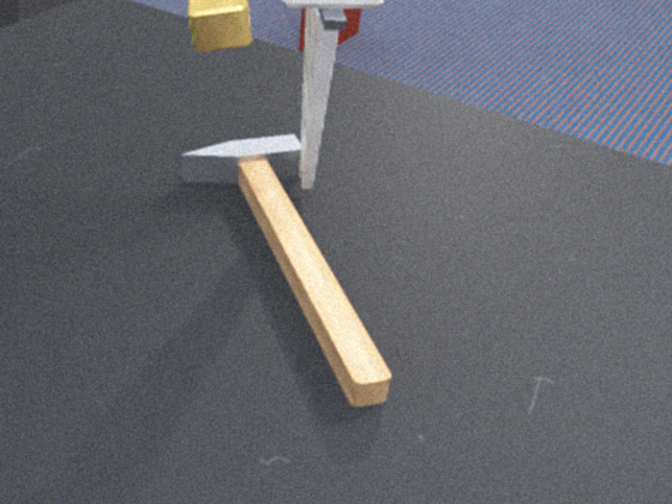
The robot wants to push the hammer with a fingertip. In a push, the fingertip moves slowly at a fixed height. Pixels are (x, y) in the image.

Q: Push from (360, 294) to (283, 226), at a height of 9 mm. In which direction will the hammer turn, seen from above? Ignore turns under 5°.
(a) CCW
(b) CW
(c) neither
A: b
